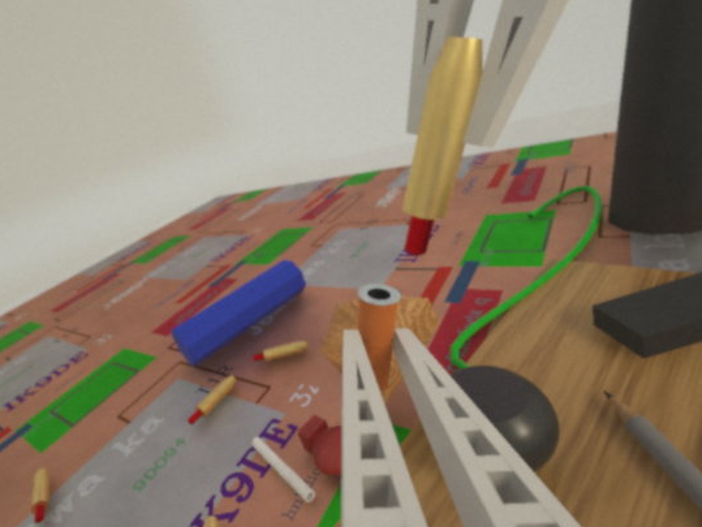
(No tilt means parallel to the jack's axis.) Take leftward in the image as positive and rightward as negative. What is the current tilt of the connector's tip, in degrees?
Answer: 5°

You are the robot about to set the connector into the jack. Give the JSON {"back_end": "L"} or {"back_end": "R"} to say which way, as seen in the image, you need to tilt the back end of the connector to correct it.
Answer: {"back_end": "L"}

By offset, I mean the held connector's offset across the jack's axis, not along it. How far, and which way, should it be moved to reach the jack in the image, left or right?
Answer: 7.6 mm left

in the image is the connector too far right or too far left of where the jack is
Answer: too far right

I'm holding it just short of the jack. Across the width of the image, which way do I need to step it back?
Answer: To the left.

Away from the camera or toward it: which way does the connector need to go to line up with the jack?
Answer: toward
